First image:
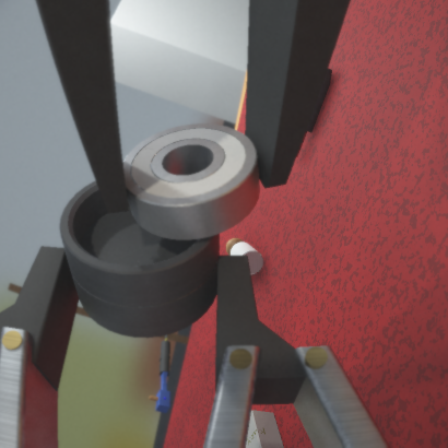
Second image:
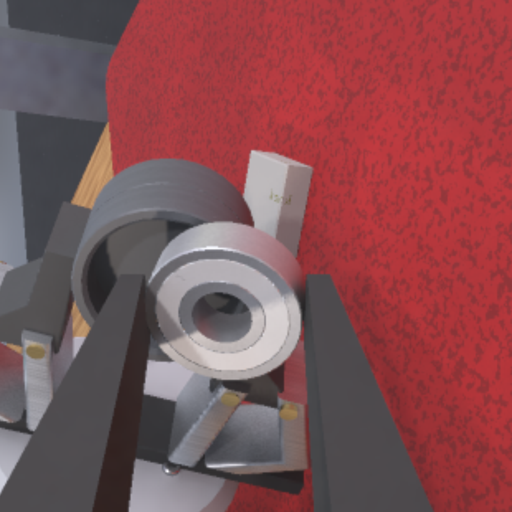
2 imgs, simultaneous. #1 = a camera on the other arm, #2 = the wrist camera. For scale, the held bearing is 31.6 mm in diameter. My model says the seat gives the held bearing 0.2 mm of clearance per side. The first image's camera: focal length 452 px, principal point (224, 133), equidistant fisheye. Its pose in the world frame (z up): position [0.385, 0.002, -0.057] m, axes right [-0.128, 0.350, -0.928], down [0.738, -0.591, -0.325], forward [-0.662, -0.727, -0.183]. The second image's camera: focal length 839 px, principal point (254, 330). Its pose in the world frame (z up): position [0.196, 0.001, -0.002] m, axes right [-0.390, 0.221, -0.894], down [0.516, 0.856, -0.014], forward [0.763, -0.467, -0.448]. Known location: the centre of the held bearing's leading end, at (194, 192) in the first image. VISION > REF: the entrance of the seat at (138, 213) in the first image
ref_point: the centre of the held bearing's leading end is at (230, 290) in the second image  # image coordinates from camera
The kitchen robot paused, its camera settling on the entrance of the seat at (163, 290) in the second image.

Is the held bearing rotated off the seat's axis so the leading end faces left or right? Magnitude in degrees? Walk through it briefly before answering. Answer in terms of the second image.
Leading end at (230, 290)
10 mm back along its center line: (221, 318)
If it were straight, that would be at (228, 318)
The difference has a component of 7.0 px left
At about 5.12 px/mm, that's 7.0 / 5.12 = 1.4 mm
Its rear end leans asin(1.4 / 10) = 8° that way, so its leading end points right
Answer: 8 degrees right
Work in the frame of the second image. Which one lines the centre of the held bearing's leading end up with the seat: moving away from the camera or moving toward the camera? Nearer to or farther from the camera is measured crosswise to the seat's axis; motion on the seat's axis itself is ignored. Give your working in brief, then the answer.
The second image: leading end at (230, 290), seat at (163, 290)
The first image: leading end at (194, 192), seat at (138, 213)
Let g be the gap along the axis, d the offset away from the second image's camera, and s the offset to the right in the second image
s ≈ 13.7 mm
In the second image it looks -2.4 mm out along the axis: 0.55 g + 0.83 d - 0.06 s = -2.4
In the first image it looks 3.4 mm out along the axis: 0.77 g - 0.63 d - 0.04 s = 3.4
Solving: g = 2.3 mm, d = -3.4 mm
Answer: Away
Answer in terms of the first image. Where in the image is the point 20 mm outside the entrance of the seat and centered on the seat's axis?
(130, 140)
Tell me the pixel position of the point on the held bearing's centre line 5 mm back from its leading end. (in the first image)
(191, 176)
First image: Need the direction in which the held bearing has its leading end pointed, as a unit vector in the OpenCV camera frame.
[0.12, 0.84, 0.53]
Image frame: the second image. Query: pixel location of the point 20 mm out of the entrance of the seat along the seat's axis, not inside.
(153, 348)
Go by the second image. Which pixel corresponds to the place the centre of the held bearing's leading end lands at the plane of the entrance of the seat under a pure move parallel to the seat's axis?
(230, 284)
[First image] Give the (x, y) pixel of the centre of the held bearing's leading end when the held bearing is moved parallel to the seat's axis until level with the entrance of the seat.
(194, 200)
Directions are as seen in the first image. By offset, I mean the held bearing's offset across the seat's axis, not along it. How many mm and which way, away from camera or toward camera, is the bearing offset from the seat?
3.7 mm away from the camera.
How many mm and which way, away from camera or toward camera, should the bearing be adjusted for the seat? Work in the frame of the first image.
3.7 mm toward the camera.
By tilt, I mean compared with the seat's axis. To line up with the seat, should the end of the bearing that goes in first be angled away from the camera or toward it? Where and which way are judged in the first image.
toward
